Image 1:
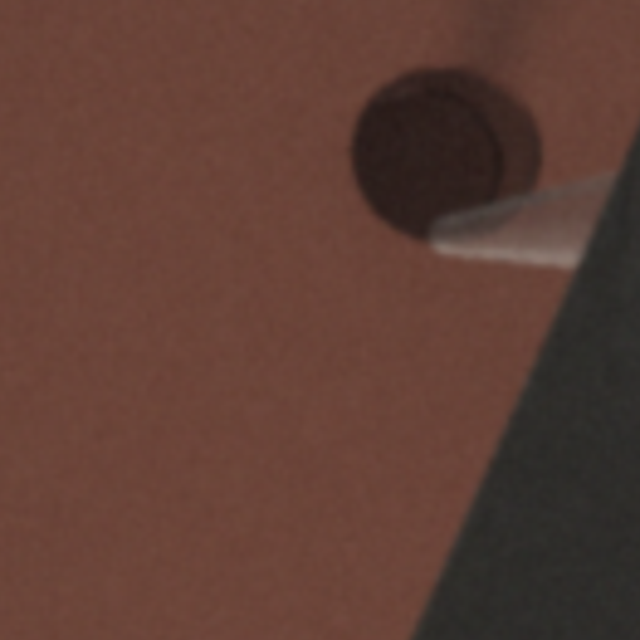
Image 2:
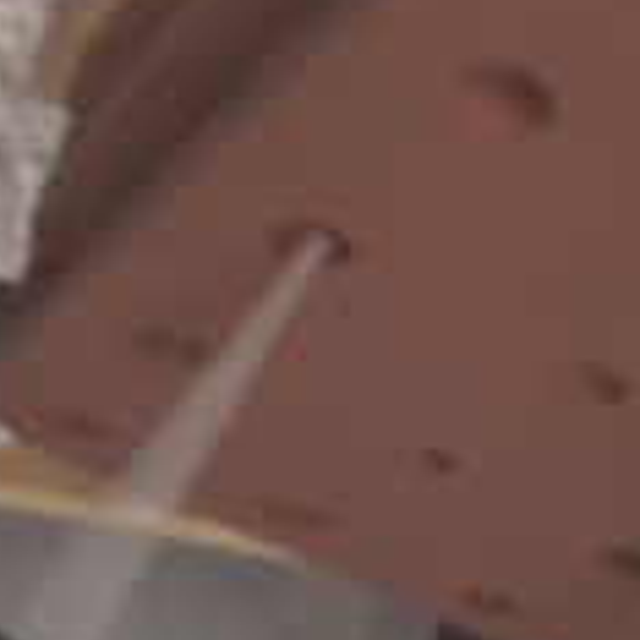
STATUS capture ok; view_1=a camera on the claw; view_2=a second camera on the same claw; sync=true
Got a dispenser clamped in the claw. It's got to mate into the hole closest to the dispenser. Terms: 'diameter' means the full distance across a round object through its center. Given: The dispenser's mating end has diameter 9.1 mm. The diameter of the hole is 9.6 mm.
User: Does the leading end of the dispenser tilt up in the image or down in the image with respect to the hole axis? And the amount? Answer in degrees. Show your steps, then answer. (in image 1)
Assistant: Leading end at (446, 235)
10 mm back along its center line: (522, 229)
If it were straight, that would be at (456, 235)
The difference has a component of 6.2 px up in the image
At about 20.5 px/mm, that's 6.2 / 20.5 = 0.3 mm
Its back end leans asin(0.3 / 10) = 2° that way, so its leading end points down in the image
=> Down, 2 degrees

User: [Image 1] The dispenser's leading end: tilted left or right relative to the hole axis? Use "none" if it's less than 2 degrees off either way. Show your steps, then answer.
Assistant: Leading end at (446, 235)
10 mm back along its center line: (522, 229)
If it were straight, that would be at (456, 235)
The difference has a component of 66.8 px right
At about 21.35 px/mm, that's 66.8 / 21.35 = 3.1 mm
Its back end leans asin(3.1 / 10) = 18° that way, so its leading end points left
=> Left

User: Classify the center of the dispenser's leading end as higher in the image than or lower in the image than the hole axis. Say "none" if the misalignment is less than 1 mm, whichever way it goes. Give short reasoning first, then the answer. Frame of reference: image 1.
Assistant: Leading end at (446, 235), hole at (447, 152)
Gap along the axis ≈ 1.4 mm
Pushed straight in, it lands at (444, 235)
Its miss has a component of 83.1 px down in the image
Scale that way ≈ 19.23 px/mm
Offset = 83.1 / 19.23 = 4.3 mm
=> Lower
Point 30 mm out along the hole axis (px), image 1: (482, 133)
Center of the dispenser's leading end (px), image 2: (320, 239)
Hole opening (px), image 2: (309, 244)
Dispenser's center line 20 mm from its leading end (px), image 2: (222, 384)
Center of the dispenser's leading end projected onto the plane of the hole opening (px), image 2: (322, 227)
